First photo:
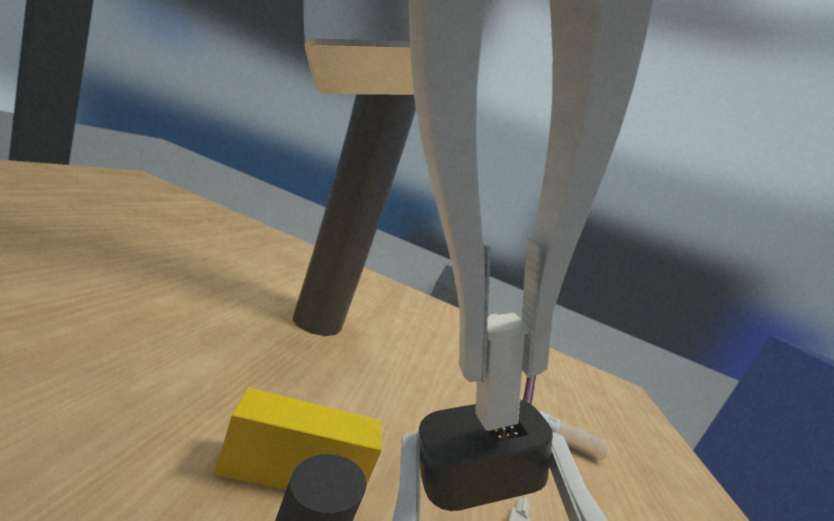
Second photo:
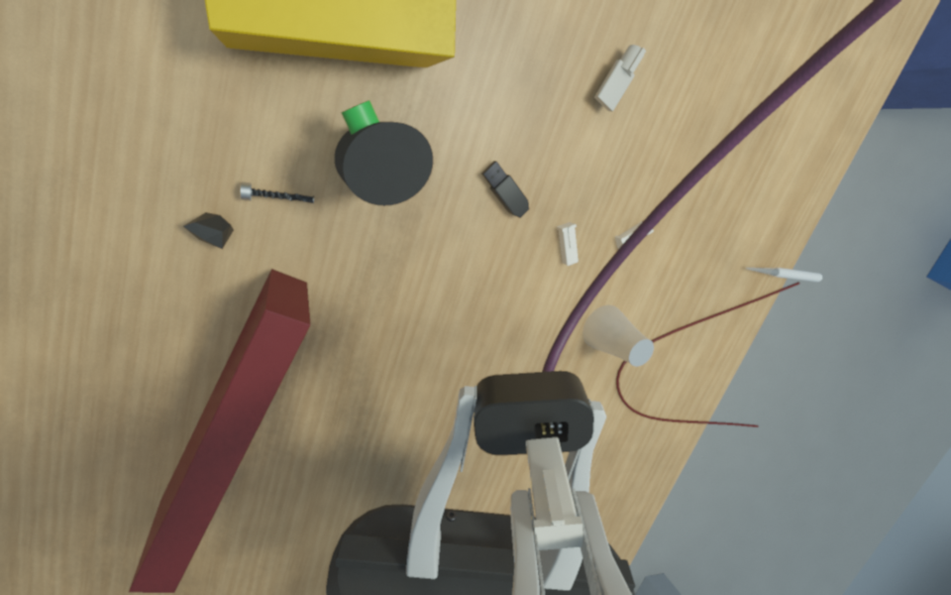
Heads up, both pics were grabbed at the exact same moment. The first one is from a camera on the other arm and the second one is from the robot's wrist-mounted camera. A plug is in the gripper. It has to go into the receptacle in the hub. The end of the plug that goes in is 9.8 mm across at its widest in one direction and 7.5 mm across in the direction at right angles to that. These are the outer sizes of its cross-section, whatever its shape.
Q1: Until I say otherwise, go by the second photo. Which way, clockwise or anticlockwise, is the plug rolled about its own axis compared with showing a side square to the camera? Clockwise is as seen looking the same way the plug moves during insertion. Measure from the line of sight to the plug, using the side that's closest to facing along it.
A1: Clockwise

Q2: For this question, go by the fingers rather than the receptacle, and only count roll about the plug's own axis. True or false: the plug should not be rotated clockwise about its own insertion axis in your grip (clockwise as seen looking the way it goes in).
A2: False
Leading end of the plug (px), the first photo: (496, 418)
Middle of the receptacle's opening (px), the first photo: (505, 427)
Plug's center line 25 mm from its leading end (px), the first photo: (500, 338)
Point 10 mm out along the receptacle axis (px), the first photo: (507, 398)
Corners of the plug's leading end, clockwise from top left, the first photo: (474, 413), (505, 406), (519, 424), (486, 432)
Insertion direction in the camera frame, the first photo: [0.02, 0.95, 0.30]
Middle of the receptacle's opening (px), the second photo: (551, 432)
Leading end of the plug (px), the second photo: (542, 447)
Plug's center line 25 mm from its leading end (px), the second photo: (556, 520)
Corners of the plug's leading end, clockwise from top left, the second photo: (525, 439), (557, 436), (559, 455), (527, 458)
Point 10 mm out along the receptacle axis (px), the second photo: (556, 456)
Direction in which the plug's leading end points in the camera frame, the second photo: [0.01, -0.39, 0.92]
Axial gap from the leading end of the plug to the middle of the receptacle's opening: 5 mm
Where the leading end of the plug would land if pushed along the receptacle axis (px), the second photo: (540, 436)
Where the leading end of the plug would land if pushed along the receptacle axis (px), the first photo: (495, 433)
